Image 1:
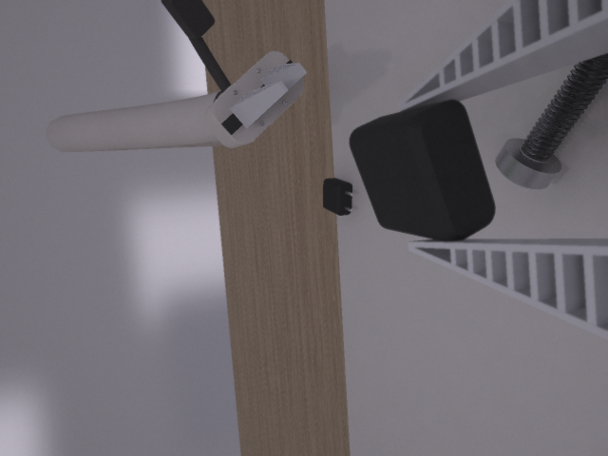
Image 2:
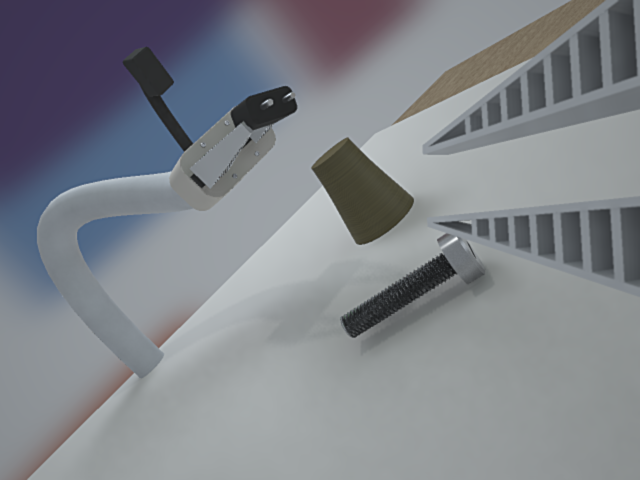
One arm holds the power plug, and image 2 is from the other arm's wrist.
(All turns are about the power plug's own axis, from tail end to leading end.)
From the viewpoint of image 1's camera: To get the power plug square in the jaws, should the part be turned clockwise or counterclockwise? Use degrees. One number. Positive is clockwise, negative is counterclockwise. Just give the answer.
22
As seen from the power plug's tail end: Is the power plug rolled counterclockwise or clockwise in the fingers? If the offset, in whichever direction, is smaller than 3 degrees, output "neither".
Counterclockwise
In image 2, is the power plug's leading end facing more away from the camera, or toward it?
Toward
